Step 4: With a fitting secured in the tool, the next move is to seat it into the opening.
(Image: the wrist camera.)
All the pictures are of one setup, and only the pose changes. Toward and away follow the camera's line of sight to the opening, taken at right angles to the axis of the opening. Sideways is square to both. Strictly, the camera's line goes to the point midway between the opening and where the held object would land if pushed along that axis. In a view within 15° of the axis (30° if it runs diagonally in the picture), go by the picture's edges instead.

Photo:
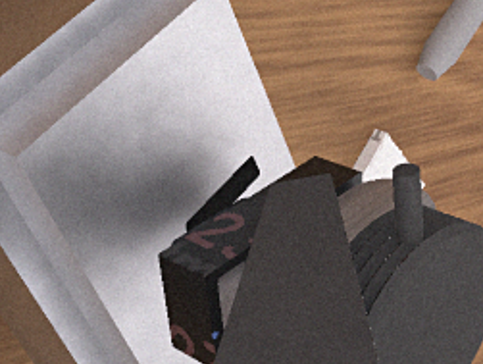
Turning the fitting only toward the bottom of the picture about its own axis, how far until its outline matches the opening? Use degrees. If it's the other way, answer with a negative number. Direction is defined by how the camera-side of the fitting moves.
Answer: 18

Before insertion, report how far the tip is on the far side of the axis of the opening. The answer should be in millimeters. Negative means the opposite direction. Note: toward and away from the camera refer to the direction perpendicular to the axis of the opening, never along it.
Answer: -4.2

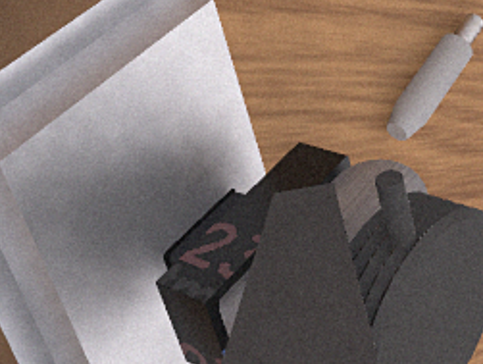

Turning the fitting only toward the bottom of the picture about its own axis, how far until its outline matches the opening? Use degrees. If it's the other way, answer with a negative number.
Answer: 0

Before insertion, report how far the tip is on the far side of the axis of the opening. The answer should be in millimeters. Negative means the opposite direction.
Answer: 0.0
